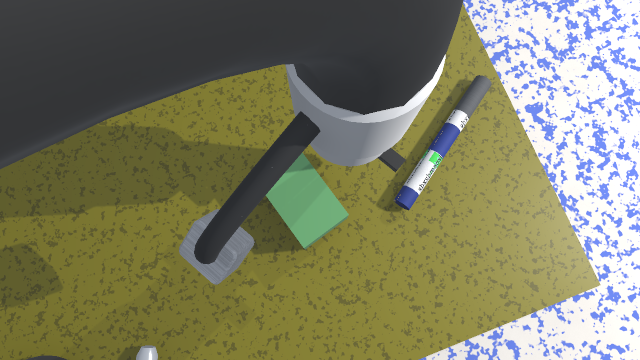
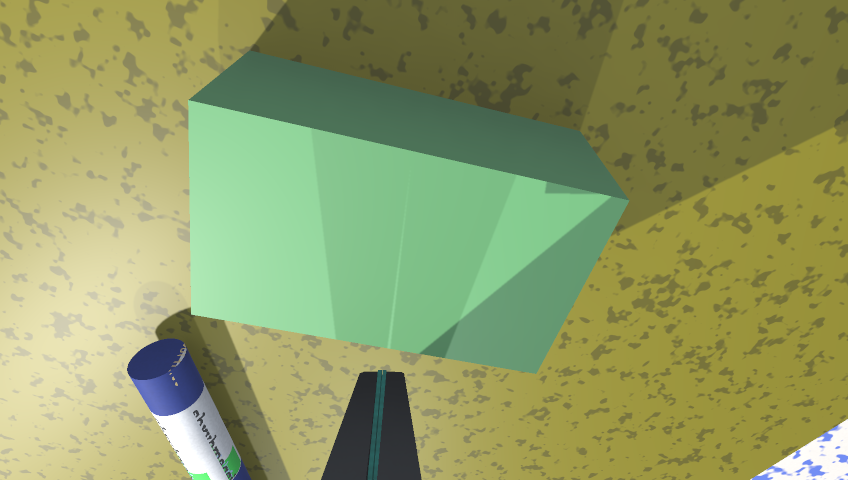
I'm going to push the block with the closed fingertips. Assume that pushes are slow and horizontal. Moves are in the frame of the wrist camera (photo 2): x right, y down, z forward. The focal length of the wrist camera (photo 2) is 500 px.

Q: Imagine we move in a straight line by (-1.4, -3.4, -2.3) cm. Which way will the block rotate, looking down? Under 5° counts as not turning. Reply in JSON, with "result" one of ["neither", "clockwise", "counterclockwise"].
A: {"result": "clockwise"}
